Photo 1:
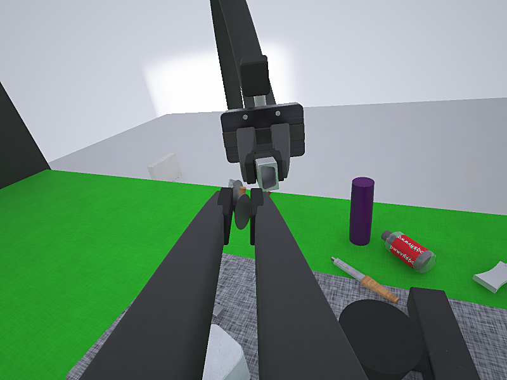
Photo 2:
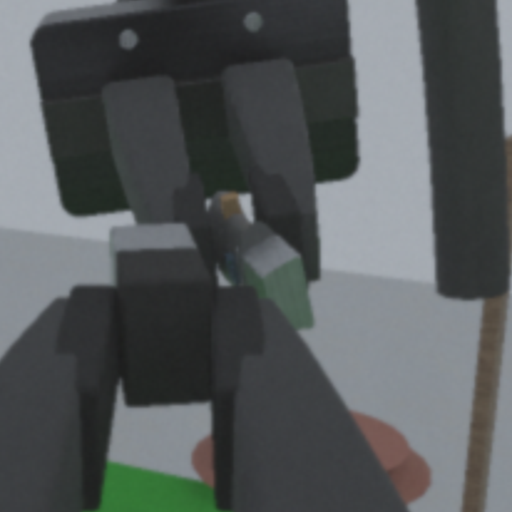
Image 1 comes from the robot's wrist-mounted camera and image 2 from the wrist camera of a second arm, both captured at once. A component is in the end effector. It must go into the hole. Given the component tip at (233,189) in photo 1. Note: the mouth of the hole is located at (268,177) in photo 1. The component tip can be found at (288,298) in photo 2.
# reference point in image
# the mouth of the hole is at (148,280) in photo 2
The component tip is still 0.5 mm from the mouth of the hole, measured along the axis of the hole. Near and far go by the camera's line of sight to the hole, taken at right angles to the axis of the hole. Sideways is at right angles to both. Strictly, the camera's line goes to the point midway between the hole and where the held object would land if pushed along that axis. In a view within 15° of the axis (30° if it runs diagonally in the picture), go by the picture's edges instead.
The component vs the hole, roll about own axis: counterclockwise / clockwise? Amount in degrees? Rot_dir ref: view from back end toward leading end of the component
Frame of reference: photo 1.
14.4° clockwise
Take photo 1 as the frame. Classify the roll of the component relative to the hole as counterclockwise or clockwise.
Clockwise
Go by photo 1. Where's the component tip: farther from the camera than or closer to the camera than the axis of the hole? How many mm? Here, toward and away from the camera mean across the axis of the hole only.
1.0 mm farther
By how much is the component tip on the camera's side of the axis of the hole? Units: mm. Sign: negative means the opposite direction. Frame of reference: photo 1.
-1.0
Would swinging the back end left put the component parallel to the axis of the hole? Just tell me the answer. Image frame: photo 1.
Yes
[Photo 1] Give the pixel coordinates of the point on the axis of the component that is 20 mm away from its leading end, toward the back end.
(239,203)
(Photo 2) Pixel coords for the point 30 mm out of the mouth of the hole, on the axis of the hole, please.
(130,222)
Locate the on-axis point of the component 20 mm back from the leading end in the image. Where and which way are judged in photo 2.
(249,258)
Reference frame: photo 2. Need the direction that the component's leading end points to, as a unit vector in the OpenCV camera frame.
[0.27, 0.32, -0.91]
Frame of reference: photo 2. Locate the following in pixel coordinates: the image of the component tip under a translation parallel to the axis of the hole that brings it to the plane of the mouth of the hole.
(289,299)
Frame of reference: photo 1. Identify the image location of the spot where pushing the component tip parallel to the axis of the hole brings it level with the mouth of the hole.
(233,188)
